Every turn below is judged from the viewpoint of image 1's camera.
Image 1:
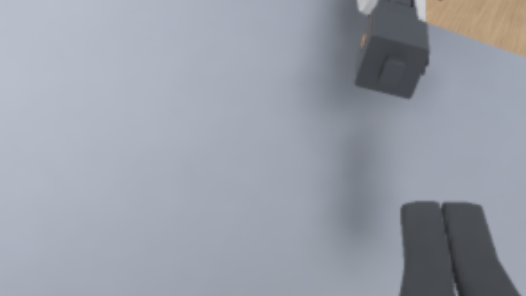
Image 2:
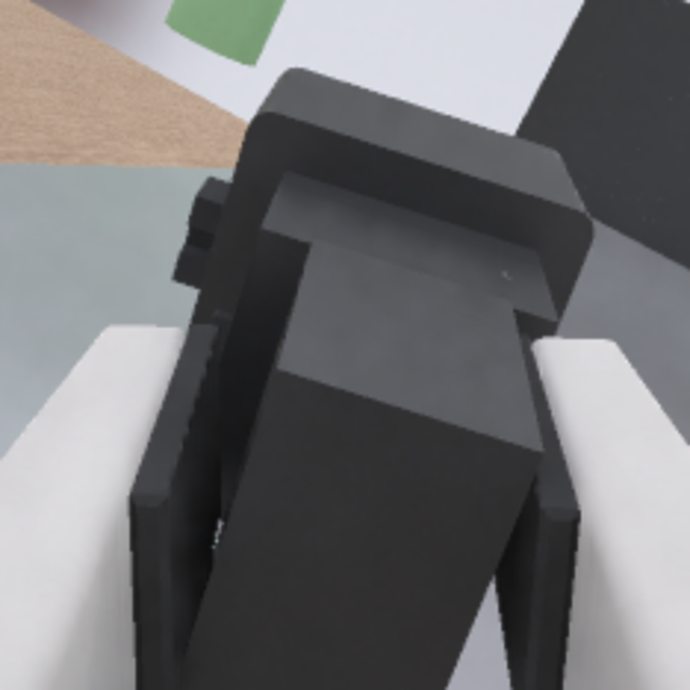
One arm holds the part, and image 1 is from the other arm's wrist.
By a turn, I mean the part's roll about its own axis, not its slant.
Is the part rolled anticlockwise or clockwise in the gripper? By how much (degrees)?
16° anticlockwise
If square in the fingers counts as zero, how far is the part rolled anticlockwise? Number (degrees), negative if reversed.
+16
